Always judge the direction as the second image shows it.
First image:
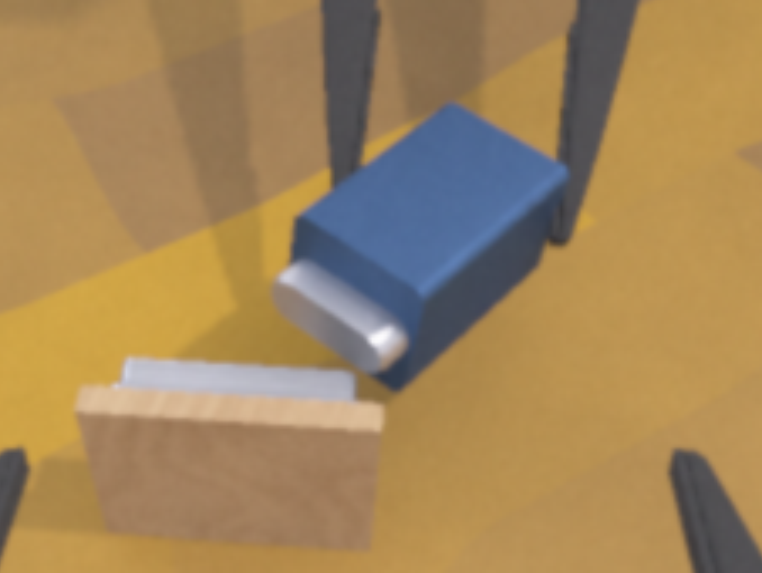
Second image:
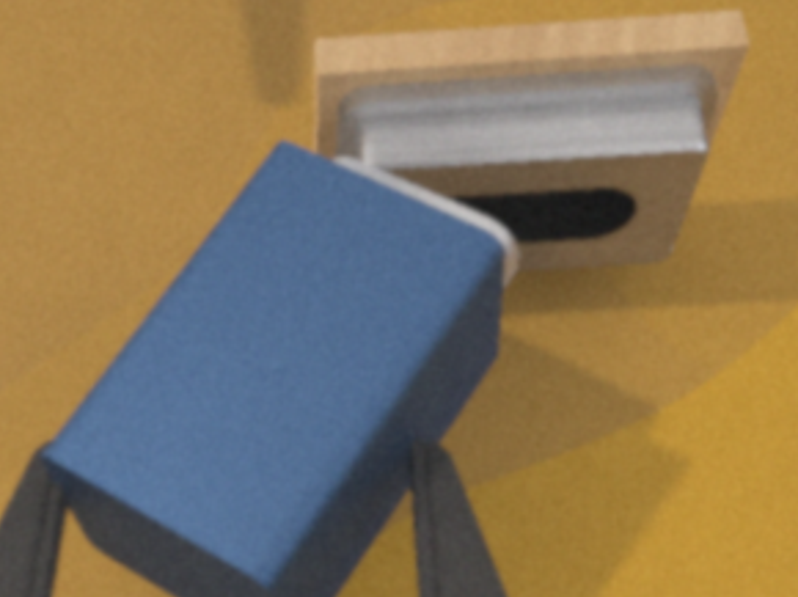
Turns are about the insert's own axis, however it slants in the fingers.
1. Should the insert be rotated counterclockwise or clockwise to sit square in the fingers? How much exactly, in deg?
Clockwise, 6°
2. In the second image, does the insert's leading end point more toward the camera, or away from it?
Away
